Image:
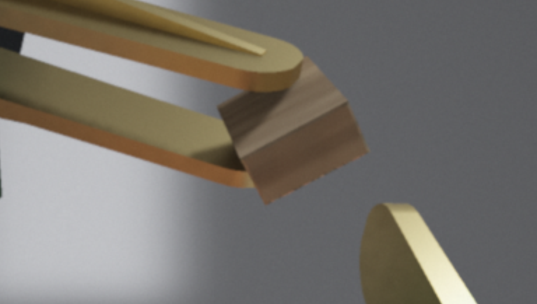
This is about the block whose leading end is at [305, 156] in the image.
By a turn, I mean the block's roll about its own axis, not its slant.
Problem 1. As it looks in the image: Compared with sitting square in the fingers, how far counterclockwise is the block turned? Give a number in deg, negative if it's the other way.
32

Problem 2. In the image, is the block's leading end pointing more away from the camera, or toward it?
Toward
